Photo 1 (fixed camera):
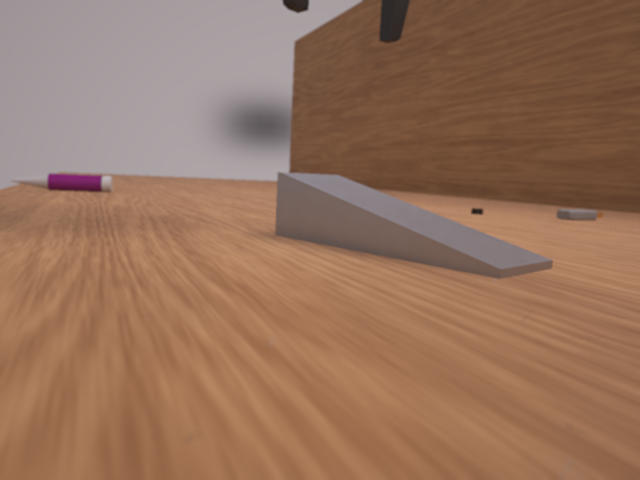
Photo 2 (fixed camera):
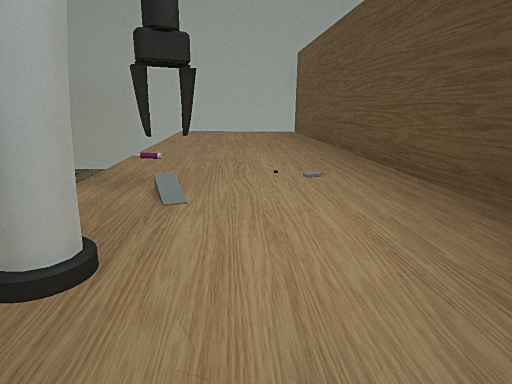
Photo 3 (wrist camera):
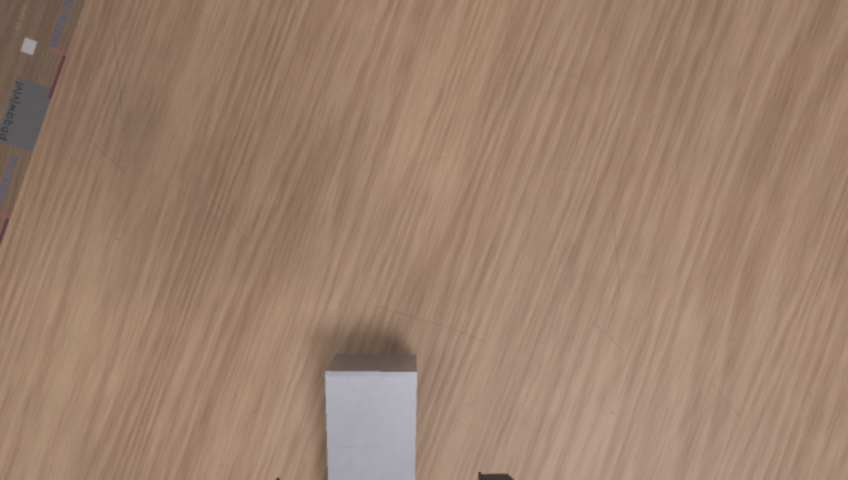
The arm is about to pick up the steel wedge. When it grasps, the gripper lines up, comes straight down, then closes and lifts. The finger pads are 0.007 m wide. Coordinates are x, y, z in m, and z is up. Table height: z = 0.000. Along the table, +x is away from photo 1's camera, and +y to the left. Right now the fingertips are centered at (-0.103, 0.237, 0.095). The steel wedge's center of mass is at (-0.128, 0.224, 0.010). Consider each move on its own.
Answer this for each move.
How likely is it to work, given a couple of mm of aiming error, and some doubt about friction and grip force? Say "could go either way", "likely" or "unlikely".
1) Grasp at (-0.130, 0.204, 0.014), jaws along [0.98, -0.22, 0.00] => unlikely
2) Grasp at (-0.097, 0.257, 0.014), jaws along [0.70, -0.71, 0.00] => unlikely
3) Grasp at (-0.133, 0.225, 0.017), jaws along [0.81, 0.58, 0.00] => unlikely
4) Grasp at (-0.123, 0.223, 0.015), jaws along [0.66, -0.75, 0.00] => likely
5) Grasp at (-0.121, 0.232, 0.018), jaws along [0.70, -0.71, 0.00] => likely
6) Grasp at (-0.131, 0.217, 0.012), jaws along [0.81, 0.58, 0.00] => unlikely
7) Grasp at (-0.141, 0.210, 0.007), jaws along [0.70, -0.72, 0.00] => likely
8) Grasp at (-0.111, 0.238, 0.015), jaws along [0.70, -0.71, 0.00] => likely
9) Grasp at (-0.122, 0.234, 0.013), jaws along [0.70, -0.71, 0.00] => likely
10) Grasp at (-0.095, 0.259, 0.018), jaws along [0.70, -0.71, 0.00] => unlikely
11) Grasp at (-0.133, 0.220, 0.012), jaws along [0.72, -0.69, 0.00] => likely
